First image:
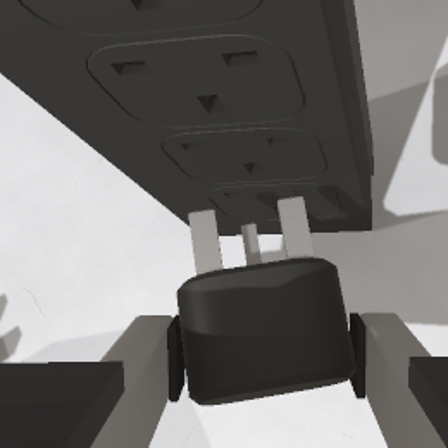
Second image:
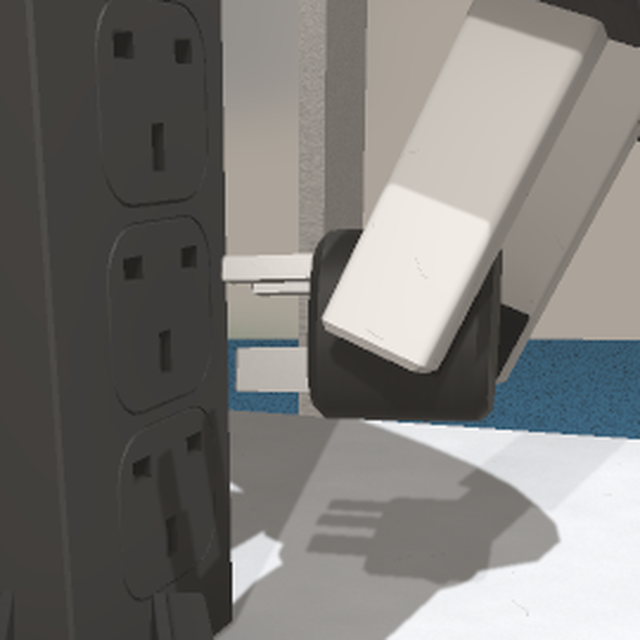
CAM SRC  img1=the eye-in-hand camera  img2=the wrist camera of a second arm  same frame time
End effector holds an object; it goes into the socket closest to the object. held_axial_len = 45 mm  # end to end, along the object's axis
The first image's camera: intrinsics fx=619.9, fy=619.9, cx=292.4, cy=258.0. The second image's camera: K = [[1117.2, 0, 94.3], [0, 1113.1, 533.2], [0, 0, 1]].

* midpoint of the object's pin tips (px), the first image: (247, 218)
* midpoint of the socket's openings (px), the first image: (247, 158)
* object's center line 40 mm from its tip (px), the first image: (271, 371)
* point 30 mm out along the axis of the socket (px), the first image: (243, 269)
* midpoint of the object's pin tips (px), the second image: (238, 329)
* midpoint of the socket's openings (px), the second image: (164, 313)
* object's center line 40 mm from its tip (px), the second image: (464, 327)
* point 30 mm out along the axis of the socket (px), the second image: (311, 317)
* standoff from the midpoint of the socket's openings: 1.59 cm
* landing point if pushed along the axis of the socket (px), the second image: (164, 327)
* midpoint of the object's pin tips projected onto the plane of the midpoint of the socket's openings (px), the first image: (249, 162)
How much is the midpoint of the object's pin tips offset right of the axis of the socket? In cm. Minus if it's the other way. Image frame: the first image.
0.05
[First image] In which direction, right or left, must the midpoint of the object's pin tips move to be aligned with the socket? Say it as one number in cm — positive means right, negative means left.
-0.05
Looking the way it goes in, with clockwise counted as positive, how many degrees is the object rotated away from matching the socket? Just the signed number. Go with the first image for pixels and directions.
+12
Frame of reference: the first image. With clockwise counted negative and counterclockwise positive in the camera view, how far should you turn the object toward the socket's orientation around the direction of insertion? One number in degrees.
+12°
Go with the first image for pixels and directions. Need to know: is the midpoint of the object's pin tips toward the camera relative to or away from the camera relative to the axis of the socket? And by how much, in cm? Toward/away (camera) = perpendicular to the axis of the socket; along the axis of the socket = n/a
away, 0.25 cm
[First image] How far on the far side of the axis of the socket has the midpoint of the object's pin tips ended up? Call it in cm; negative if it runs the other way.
0.25
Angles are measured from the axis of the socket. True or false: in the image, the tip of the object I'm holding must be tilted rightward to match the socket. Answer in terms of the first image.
True
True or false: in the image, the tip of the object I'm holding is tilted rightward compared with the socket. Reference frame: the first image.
False
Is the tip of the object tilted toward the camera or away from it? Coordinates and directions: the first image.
away
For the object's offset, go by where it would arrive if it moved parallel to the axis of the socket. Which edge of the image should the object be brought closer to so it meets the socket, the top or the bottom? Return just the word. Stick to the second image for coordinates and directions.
top
